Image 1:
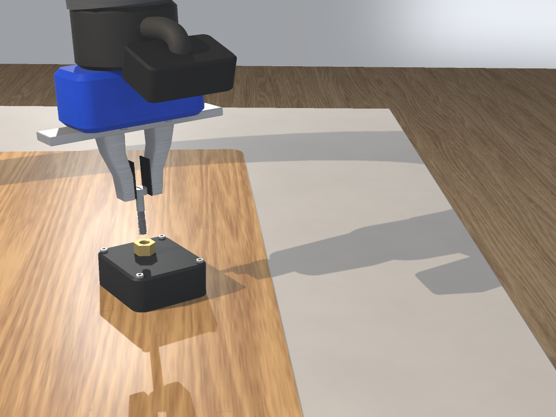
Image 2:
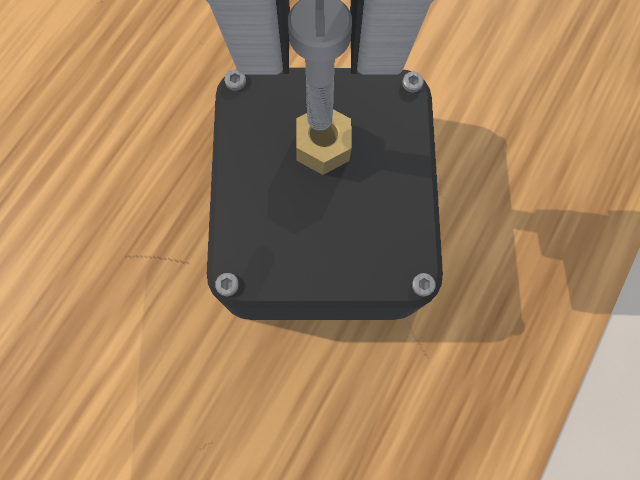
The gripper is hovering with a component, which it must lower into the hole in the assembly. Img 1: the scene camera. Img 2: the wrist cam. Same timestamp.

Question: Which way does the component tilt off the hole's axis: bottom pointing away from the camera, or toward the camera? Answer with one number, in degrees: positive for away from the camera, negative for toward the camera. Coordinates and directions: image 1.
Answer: -2

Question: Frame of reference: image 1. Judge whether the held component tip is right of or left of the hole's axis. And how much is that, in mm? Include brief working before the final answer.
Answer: Bottom at [142, 233], hole at [144, 242]
Gap along the axis ≈ 7.0 mm
Pushed straight in, it lands at [143, 242]
Its miss has a component of 1.4 px left
Scale that way ≈ 1.39 px/mm
Offset = 1.4 / 1.39 = 1.0 mm
Answer: 1.0 mm left

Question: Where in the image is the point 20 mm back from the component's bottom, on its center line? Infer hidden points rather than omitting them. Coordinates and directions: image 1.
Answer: [140, 207]

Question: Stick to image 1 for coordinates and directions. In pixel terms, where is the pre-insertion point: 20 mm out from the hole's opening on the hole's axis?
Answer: [143, 216]

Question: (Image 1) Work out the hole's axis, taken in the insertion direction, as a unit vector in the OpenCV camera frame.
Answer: [-0.02, 0.94, 0.34]

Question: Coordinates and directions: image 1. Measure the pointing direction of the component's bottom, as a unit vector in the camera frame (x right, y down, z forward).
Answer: [0.04, 0.95, 0.31]

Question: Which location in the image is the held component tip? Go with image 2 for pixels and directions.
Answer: [319, 119]

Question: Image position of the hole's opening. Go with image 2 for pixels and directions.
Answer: [323, 133]

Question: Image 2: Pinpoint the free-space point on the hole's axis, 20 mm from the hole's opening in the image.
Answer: [327, 91]

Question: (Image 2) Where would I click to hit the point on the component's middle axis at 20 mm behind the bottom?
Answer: [319, 68]

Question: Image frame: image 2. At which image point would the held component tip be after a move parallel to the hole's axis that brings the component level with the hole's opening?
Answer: [319, 133]

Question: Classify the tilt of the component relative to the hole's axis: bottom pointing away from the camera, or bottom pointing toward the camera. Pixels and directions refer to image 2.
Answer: Toward
